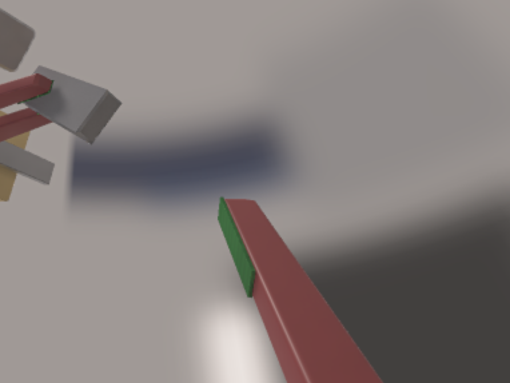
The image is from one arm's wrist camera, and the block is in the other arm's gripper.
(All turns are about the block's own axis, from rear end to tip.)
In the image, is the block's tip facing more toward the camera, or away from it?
Toward
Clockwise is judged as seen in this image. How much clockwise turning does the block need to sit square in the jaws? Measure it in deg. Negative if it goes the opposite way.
-9.6
